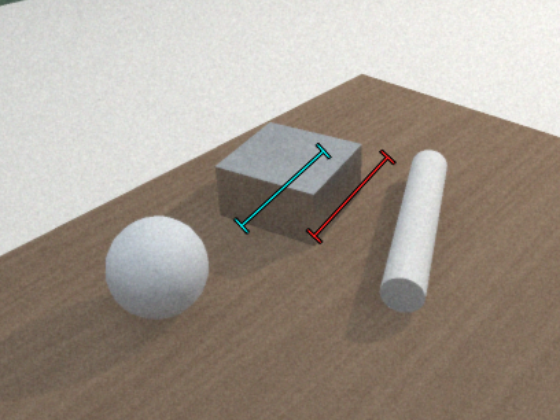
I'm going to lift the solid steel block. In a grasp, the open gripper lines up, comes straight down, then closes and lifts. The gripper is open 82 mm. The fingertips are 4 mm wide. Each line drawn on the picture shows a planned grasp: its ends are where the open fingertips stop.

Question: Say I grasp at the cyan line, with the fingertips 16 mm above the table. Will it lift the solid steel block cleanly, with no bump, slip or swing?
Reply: Yes.
